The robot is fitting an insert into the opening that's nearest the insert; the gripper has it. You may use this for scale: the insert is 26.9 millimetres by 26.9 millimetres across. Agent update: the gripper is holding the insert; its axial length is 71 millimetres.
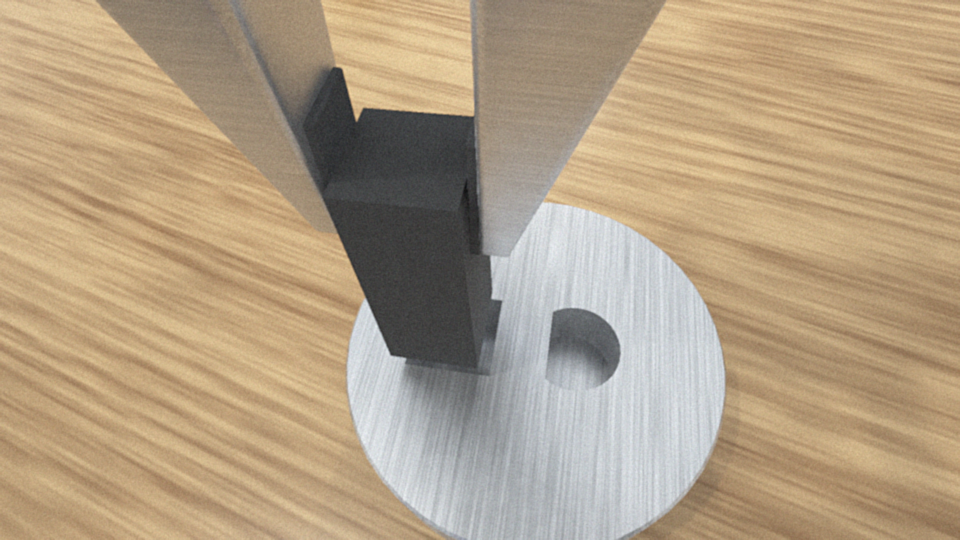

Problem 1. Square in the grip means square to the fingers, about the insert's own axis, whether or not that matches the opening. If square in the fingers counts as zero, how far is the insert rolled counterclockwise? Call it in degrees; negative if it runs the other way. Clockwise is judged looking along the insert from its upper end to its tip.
-0.1
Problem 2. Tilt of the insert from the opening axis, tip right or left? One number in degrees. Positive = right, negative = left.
-0.9
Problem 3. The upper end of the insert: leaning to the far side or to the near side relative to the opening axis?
far side
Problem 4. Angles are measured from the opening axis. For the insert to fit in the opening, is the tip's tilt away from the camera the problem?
No
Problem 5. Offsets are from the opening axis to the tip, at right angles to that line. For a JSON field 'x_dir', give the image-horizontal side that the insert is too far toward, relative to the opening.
left
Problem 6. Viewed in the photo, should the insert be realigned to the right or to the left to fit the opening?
Right
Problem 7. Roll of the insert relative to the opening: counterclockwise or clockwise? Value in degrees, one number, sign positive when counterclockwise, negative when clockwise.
0.0
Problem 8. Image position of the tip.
(443, 323)
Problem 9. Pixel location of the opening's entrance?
(455, 331)
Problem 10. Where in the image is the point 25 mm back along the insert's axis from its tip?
(433, 279)
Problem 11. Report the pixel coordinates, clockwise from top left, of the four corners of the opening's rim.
(424, 290), (502, 300), (489, 376), (404, 363)
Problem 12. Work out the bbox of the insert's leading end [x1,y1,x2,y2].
[390, 282, 492, 368]
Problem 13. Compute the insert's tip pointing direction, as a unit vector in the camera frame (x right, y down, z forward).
[0.05, 0.56, 0.82]
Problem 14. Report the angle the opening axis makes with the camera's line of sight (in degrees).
26.6
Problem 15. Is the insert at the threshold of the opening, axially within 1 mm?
no
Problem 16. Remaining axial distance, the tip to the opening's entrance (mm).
7.9 mm
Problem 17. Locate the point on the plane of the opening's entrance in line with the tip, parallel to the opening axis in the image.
(446, 334)
